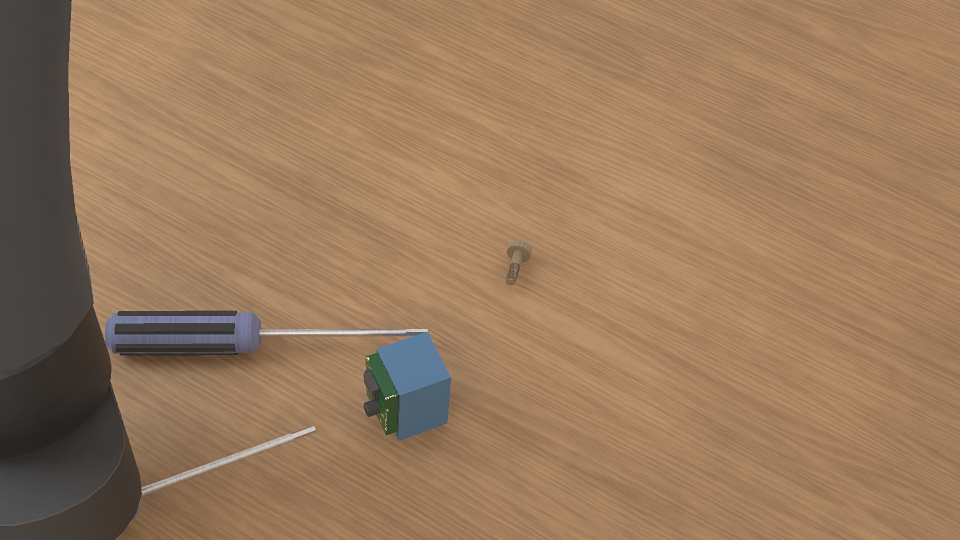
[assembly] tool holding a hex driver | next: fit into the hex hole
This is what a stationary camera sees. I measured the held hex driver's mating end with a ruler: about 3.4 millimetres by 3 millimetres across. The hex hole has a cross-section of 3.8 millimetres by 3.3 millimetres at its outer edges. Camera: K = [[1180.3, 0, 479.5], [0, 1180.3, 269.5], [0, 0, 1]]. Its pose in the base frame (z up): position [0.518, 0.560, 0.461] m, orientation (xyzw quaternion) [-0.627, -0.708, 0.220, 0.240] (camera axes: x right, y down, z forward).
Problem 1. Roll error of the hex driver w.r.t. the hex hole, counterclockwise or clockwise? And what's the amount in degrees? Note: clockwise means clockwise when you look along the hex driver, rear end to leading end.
Hard to tell from this view: probably between 22.0 degrees clockwise and 34.0 degrees counterclockwise. A closer look or another angle would help.

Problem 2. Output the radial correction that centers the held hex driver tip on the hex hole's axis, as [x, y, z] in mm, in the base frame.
[-0.6, -0.3, -0.9]

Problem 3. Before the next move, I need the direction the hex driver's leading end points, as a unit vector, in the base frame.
[-0.52, 0.86, 0.00]

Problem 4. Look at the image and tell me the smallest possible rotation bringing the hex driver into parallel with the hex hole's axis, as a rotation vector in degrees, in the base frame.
[0, 0, -1]

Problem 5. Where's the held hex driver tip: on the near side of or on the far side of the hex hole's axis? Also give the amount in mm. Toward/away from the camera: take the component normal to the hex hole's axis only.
Unclear from this view: somewhere between 5.0 mm to the near side and 5.0 mm to the far side. I'd look again from closer, or from another side.

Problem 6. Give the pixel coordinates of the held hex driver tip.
[315, 428]

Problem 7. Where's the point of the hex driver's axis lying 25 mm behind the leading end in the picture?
[257, 449]

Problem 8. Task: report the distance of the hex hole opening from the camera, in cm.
50.4 cm

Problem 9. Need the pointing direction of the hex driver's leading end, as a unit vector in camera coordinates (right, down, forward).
[0.90, -0.30, 0.31]

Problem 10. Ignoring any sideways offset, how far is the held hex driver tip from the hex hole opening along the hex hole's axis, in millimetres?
22.7 mm

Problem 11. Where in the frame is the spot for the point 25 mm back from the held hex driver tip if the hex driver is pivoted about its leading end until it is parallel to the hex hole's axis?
[257, 449]

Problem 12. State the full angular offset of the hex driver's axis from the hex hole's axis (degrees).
0.5
